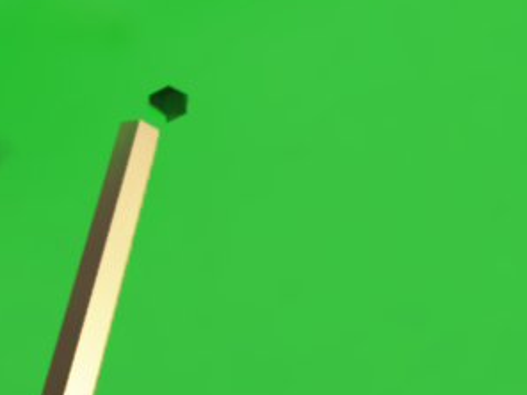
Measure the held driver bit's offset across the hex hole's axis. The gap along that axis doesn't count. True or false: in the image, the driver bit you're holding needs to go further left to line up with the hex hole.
False
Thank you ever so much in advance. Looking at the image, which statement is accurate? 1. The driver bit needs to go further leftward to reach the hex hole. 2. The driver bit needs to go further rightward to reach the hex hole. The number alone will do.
2
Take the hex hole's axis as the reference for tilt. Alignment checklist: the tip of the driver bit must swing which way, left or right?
left
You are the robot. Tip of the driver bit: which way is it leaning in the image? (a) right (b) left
a
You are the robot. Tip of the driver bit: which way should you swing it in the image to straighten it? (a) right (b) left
b
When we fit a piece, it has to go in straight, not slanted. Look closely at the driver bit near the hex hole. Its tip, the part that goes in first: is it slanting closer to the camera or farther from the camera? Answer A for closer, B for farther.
A
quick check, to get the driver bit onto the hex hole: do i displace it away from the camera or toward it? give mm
away from the camera, 3.8 mm
